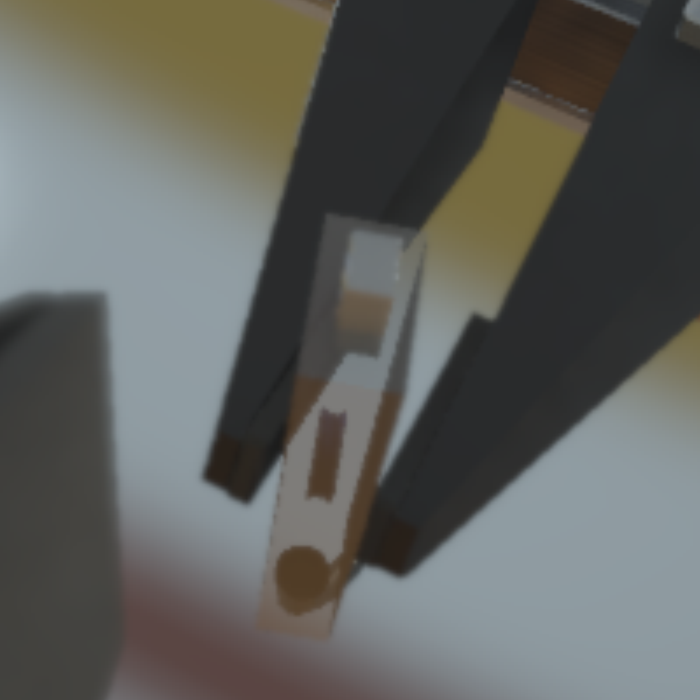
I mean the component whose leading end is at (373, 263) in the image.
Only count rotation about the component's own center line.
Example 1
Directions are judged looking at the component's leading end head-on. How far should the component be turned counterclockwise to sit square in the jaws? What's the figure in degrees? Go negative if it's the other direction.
-17
